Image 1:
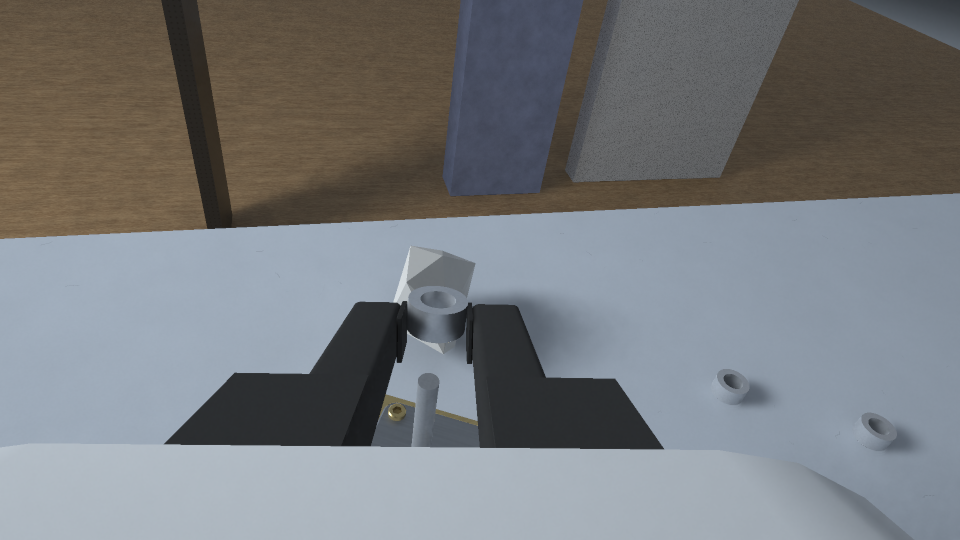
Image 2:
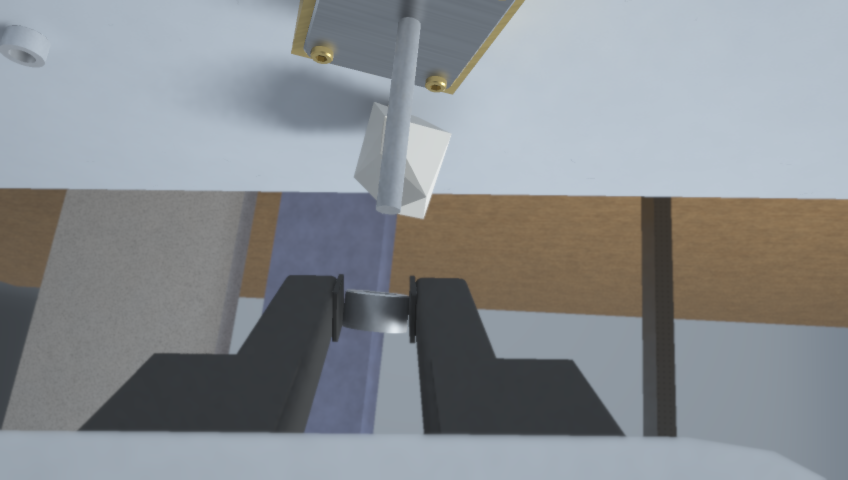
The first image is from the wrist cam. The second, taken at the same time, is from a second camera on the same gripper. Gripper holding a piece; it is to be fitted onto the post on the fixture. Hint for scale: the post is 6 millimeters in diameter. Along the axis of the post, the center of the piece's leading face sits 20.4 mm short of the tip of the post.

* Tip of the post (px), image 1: (428, 381)
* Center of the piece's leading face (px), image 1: (435, 328)
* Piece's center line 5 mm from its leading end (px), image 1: (437, 311)
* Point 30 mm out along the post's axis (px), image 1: (437, 303)
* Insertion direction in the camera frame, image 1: [-0.13, 0.76, 0.63]
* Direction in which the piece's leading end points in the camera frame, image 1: [-0.12, 0.90, 0.42]
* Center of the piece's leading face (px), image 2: (378, 292)
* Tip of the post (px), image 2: (388, 210)
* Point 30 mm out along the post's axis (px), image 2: (374, 333)
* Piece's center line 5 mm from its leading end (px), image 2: (375, 314)
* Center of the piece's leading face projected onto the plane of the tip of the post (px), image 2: (387, 211)
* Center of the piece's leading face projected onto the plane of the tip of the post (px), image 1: (429, 379)

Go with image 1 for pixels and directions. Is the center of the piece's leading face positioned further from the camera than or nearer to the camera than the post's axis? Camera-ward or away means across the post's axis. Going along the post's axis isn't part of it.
Further

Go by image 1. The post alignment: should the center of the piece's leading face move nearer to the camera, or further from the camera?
Nearer

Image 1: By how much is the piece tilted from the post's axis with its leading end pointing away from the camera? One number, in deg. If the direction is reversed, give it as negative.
-14.7

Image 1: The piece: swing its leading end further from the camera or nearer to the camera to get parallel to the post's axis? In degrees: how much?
Further, 14.7 degrees
